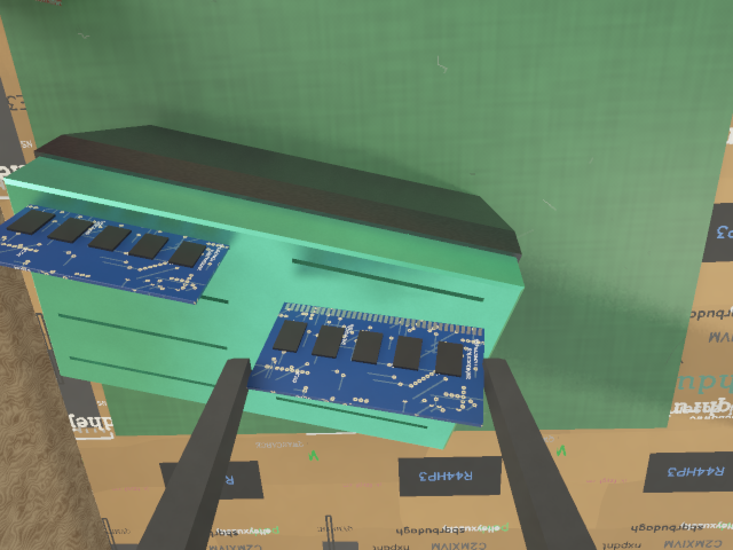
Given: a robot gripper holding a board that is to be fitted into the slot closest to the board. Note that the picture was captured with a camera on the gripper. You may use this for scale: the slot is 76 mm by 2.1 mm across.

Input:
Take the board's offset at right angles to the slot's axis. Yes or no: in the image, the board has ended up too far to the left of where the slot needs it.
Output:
Yes
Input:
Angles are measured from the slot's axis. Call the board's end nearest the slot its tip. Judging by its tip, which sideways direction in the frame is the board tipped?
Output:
Right
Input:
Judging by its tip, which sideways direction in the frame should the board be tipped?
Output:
Left
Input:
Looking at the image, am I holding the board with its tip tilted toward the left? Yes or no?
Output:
No
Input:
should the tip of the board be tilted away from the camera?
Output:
yes
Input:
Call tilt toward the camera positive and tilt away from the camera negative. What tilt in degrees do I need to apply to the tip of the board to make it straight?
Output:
-5°
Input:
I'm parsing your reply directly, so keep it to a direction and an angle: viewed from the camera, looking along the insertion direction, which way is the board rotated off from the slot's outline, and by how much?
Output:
counterclockwise 11°
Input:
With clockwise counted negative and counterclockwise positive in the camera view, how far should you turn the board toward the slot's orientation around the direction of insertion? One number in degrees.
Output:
-11°
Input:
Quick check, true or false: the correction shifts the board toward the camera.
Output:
True
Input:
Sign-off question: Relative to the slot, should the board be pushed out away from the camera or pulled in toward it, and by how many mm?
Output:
In toward the camera, 7 mm
